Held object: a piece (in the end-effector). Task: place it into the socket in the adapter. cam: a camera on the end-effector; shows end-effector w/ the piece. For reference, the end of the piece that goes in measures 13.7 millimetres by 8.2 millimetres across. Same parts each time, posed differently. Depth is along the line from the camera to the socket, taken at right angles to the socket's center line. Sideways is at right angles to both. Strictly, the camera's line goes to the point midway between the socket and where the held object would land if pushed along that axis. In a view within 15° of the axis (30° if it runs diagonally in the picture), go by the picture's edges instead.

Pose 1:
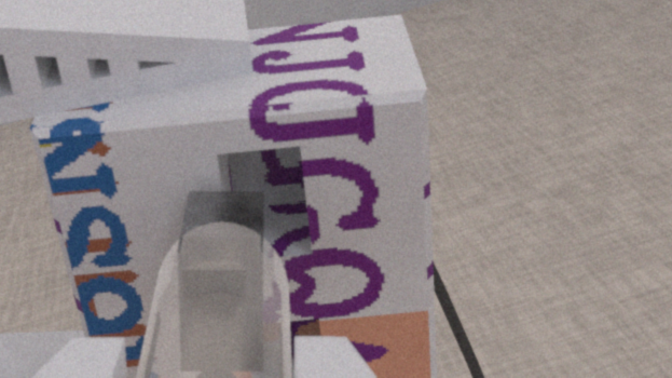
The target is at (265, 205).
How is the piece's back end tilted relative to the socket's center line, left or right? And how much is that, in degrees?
left, 0.5 deg

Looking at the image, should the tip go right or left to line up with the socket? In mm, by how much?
right, 4 mm

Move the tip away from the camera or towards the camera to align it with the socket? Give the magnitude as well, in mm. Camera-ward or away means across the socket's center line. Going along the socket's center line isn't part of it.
towards, 4 mm

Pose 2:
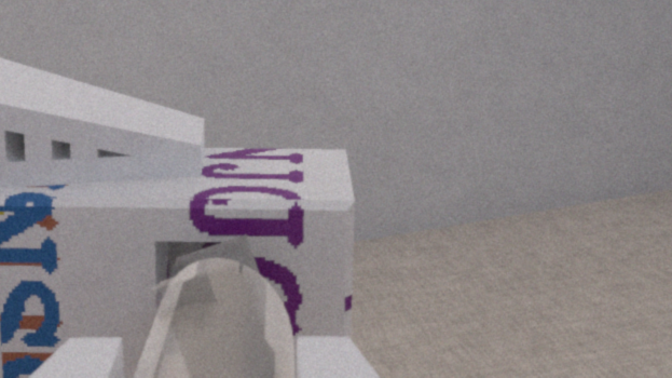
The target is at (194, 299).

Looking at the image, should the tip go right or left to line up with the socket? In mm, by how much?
left, 4 mm

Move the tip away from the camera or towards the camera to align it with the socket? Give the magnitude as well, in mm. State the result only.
away, 3 mm

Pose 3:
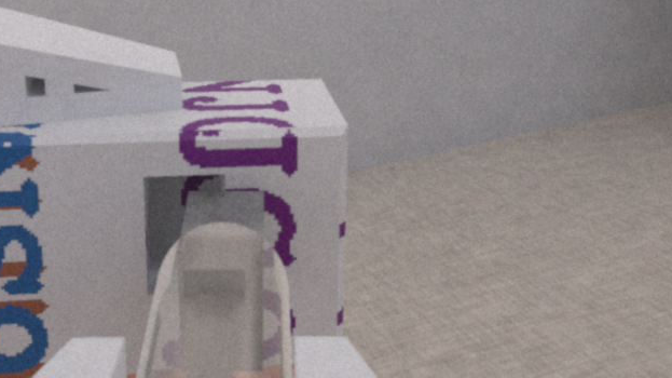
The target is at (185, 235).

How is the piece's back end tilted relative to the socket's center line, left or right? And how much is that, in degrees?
left, 5.6 deg

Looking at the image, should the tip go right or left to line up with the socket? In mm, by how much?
left, 5 mm

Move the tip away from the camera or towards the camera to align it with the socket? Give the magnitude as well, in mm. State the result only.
0 mm

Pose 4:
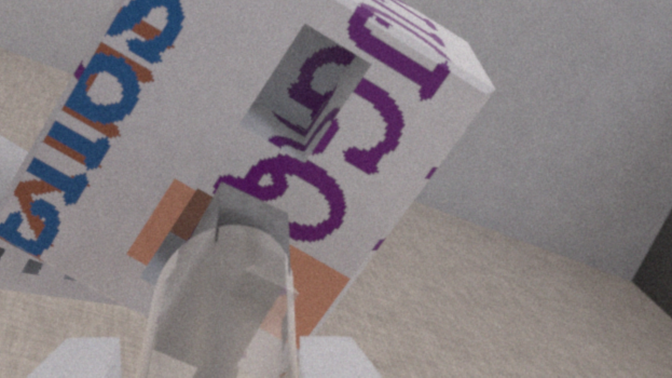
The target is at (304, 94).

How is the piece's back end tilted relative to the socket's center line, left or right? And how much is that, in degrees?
right, 3.0 deg

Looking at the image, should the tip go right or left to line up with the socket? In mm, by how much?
right, 7 mm

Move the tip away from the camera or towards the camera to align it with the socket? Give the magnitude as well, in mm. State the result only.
towards, 16 mm

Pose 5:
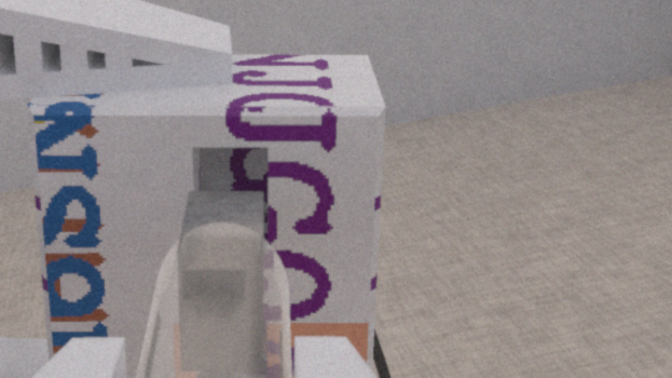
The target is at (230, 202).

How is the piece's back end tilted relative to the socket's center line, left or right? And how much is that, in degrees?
0.0 deg

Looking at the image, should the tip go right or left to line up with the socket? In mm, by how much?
0 mm

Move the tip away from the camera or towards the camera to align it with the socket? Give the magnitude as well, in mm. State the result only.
0 mm

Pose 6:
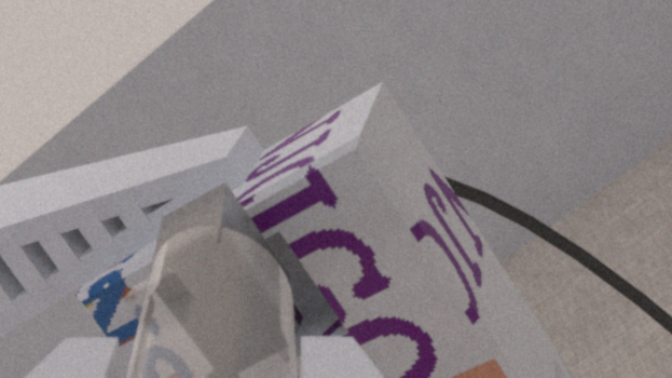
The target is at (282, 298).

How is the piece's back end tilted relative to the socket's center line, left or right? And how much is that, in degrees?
right, 13.7 deg

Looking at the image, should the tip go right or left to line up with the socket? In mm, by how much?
right, 9 mm

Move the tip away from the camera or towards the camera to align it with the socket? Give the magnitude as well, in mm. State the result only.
away, 5 mm
